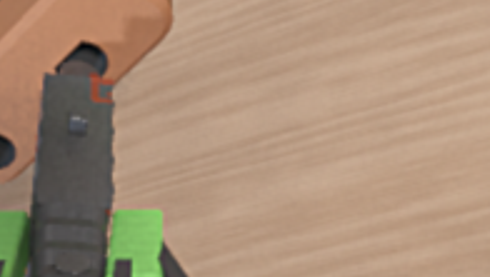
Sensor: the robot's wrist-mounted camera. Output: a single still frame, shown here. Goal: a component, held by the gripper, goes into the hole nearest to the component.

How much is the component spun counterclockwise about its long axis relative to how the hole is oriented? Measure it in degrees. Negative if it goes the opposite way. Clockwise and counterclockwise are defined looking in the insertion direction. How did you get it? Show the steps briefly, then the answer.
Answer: Across its tip, its midline runs from (54, 80) to (95, 84)
Matched to the hole, that would run from (58, 71) to (91, 92)
So it's rolled about 32° counterclockwise
=> 32
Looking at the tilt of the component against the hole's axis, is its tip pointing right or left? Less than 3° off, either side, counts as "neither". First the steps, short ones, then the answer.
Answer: Tip at (75, 82)
30 mm back along its center line: (69, 203)
If it were straight, that would be at (65, 207)
The difference has a component of 3.7 px right
At about 6.74 px/mm, that's 3.7 / 6.74 = 0.5 mm
Its tail end leans asin(0.5 / 30) = 1° that way, so its tip points left
=> neither
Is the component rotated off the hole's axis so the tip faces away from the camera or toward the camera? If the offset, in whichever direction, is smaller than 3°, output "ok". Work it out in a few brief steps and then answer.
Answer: Tip at (75, 82)
30 mm back along its center line: (69, 203)
If it were straight, that would be at (65, 207)
The difference has a component of 4.3 px toward the camera
At about 4.75 px/mm, that's 4.3 / 4.75 = 0.9 mm
Its tail end leans asin(0.9 / 30) = 2° that way, so its tip points away from the camera
=> ok
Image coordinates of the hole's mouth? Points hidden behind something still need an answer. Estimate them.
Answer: (80, 62)
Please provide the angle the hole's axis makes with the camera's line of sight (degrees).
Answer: 38°
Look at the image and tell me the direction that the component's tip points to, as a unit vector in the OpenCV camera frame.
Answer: [-0.06, -0.60, 0.80]
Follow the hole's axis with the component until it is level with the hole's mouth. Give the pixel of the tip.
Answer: (76, 64)
